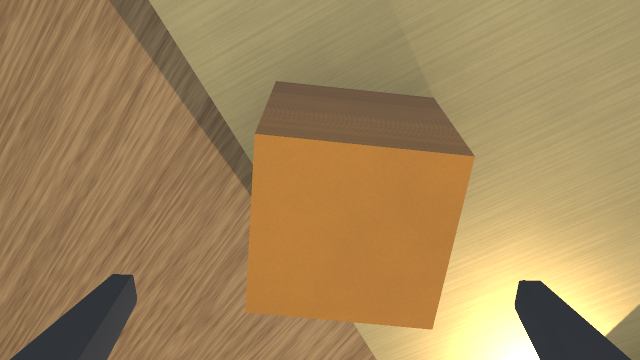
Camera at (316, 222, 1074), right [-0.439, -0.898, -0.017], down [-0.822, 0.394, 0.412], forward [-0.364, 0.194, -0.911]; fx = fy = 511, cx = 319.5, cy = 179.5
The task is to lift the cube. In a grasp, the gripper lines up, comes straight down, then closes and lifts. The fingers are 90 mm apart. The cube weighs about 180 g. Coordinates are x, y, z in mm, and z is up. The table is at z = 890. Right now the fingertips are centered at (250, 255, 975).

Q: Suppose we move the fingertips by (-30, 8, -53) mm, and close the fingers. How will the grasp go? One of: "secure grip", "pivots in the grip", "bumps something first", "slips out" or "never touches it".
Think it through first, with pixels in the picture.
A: Open fingertips: (217, 268) and (471, 272)
Their height above the table: 32 mm
Way in: clear.
The fingers overlap it by 26 mm from their tips.
Width at the pads: 58 mm
Once gripped, the pads press on it head-on.
Weight: about 180 g
Center of mass: (347, 195), 28 mm horizontally from the middle of where it's gripped
The pads can hold that.
Answer: secure grip

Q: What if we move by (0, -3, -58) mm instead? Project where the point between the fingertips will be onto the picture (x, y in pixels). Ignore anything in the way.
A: (335, 182)

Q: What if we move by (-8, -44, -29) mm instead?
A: (481, 191)

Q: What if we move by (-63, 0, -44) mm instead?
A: (401, 345)

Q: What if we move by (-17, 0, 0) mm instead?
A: (354, 340)

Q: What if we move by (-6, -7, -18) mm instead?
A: (359, 256)

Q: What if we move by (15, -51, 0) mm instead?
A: (517, 146)

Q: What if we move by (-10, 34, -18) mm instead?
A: (233, 319)
